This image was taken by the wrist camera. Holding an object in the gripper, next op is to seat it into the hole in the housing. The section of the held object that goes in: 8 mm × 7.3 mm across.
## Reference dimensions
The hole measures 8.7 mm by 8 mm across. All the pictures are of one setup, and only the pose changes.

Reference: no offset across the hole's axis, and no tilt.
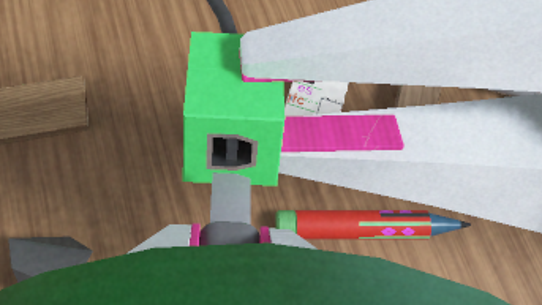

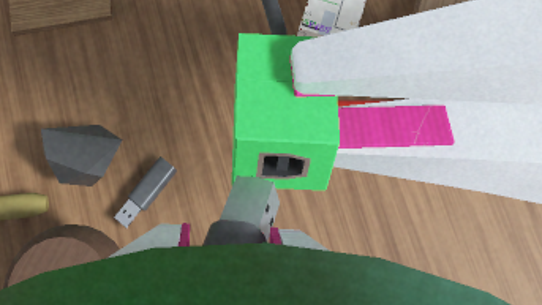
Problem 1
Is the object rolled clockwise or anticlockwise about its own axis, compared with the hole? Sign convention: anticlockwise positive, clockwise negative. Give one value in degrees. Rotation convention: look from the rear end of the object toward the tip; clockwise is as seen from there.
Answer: 19
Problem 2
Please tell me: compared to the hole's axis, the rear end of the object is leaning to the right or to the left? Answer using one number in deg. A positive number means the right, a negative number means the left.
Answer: -15
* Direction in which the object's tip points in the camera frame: [0.29, -0.54, 0.79]

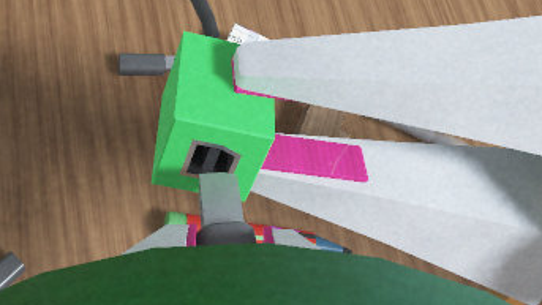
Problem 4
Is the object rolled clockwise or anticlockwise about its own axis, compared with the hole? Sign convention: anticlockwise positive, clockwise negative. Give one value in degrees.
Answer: 13
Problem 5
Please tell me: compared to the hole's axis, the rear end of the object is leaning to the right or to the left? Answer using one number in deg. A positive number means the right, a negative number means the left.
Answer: 8
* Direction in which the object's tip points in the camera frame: [-0.12, -0.62, 0.78]

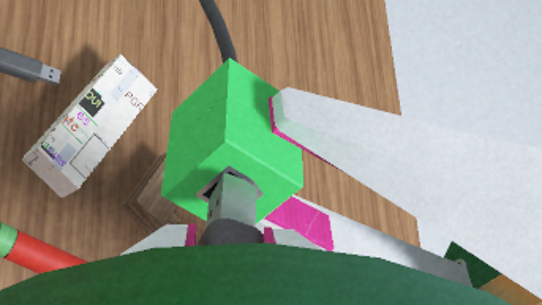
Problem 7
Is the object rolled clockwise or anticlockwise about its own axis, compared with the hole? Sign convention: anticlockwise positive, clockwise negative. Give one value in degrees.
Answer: 17
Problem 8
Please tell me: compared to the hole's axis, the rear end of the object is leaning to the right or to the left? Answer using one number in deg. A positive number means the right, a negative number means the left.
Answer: -2
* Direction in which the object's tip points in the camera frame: [0.05, -0.50, 0.86]

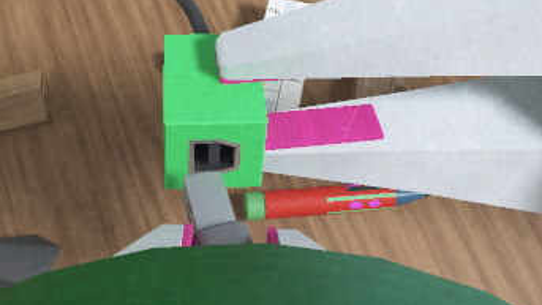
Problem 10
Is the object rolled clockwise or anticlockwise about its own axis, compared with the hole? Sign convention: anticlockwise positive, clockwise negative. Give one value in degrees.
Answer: 0
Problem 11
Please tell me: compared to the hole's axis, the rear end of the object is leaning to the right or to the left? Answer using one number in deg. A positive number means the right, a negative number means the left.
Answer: 12
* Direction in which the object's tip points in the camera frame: [-0.28, -0.65, 0.70]

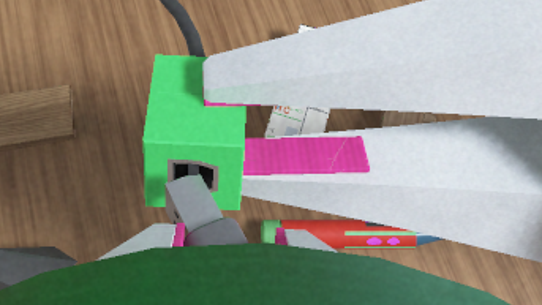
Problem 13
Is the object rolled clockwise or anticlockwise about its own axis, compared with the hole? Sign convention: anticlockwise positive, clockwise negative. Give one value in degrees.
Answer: 0
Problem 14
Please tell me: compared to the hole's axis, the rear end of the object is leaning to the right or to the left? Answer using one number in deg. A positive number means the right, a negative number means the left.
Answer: 27
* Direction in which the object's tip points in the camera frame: [-0.44, -0.57, 0.70]

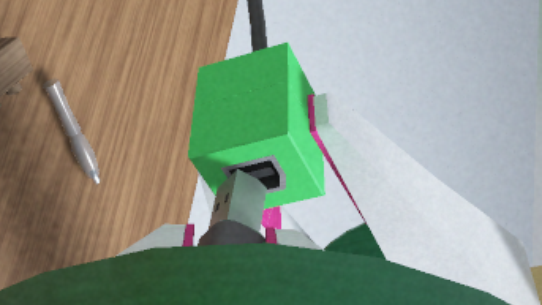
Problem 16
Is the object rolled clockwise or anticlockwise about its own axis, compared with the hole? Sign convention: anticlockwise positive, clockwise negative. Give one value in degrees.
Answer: 36
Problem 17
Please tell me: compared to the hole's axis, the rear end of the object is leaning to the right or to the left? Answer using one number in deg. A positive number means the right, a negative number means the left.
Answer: -7
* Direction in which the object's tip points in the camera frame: [0.16, -0.59, 0.79]

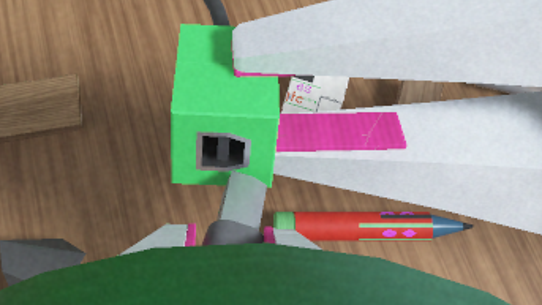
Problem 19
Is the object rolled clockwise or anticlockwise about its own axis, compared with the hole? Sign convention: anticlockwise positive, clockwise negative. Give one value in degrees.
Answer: -11
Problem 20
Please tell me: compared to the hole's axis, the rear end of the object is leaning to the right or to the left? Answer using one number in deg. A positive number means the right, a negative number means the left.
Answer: -9
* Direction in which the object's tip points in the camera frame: [0.18, -0.57, 0.80]
